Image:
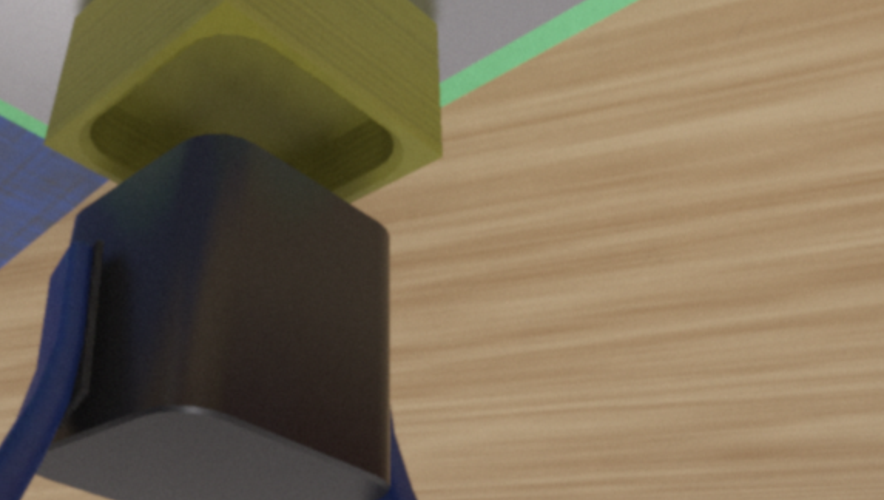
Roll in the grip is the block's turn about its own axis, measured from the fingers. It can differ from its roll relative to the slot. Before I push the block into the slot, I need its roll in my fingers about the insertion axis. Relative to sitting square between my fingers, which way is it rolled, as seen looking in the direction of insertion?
Clockwise
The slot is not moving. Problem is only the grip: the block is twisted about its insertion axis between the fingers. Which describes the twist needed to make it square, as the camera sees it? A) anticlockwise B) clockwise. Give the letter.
A
